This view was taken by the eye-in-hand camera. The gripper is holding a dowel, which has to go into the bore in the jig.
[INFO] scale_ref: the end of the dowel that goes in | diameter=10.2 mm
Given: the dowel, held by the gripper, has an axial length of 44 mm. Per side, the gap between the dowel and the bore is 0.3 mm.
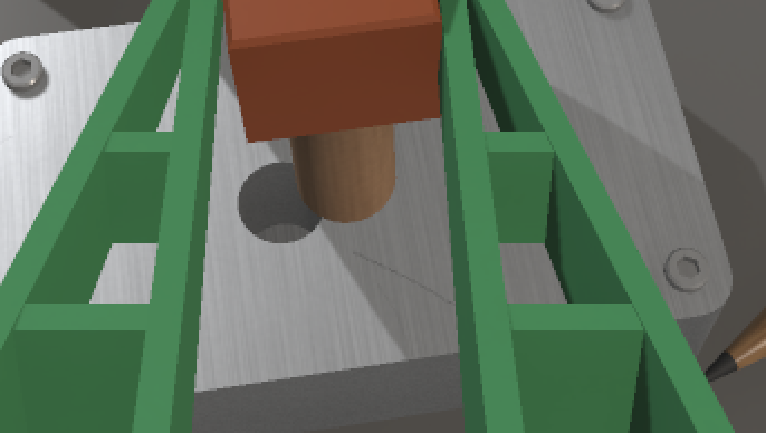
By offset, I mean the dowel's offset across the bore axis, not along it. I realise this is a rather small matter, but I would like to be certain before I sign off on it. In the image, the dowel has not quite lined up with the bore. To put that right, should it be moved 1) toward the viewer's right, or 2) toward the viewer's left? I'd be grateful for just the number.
2

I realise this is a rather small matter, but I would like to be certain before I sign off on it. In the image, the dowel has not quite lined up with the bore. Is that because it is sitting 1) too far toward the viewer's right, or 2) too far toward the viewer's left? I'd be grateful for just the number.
1

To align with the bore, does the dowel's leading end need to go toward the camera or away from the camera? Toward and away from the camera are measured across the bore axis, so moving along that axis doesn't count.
Away

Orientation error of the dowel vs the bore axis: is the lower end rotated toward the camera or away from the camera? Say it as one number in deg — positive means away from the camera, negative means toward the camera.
0

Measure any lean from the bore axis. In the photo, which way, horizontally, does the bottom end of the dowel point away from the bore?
Right

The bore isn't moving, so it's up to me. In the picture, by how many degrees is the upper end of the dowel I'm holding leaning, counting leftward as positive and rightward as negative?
3°

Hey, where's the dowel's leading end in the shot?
(345, 176)

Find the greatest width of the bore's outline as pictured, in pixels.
88

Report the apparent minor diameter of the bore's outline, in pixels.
81

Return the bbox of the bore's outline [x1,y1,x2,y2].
[237, 162, 325, 243]

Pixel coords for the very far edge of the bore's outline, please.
(281, 162)

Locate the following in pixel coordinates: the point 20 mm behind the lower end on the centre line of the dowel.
(336, 83)

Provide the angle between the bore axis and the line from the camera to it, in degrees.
25

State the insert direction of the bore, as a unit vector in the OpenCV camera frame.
[0.00, 0.57, 0.82]

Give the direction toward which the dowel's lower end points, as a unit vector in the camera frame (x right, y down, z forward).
[0.05, 0.57, 0.82]

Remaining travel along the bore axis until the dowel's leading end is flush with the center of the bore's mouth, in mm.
32.8 mm

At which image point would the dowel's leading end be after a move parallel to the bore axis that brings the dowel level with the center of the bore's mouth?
(343, 296)
